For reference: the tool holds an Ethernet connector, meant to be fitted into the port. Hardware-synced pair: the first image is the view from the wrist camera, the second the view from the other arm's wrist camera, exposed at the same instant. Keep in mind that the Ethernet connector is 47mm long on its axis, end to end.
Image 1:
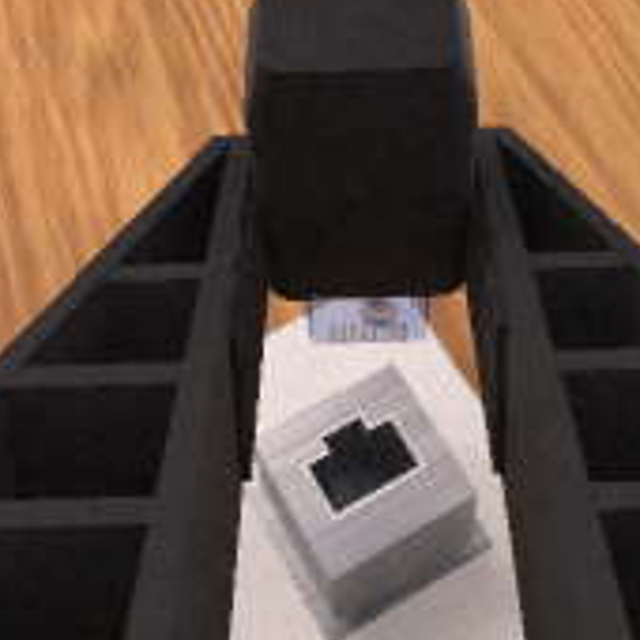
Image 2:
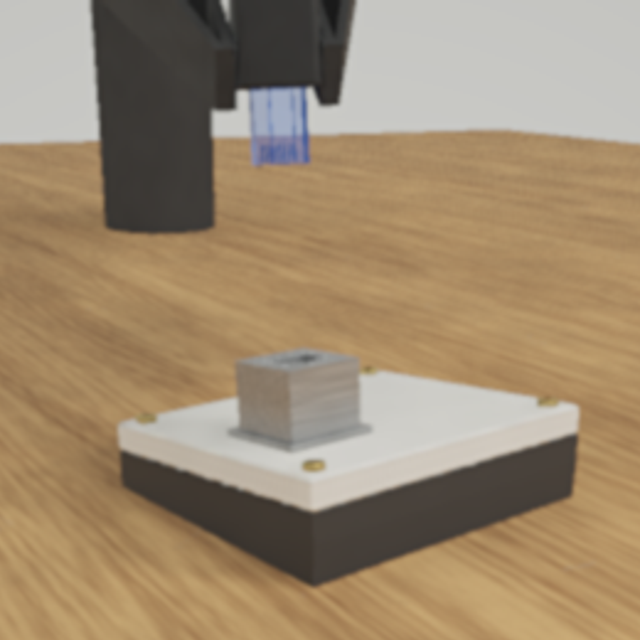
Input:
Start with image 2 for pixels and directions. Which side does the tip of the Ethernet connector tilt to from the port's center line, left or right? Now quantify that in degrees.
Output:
0.0°

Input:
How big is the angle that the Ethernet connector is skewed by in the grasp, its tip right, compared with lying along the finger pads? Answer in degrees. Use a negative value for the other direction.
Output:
-0.1

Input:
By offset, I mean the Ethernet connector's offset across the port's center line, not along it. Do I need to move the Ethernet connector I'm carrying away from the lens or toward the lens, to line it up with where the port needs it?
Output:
I need to move it toward the lens.

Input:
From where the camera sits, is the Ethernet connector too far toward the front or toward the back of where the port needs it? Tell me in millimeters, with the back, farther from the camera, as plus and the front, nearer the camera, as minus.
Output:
+0.7 mm

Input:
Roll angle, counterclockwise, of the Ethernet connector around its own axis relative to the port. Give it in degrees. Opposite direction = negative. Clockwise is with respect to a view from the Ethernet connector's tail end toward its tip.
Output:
-28.9

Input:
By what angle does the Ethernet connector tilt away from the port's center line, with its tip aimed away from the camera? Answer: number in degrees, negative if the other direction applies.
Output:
0.0
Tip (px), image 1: (368, 314)
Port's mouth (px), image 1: (363, 465)
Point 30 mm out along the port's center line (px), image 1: (358, 359)
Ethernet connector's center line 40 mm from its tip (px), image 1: (360, 71)
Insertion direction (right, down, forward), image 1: [0.02, 0.63, 0.77]
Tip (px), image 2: (280, 164)
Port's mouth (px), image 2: (296, 359)
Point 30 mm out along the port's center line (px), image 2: (289, 223)
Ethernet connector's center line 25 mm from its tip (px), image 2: (274, 35)
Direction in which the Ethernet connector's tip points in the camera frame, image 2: [0.05, 0.92, 0.39]
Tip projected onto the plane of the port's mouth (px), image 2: (290, 358)
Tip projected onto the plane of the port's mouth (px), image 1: (373, 472)
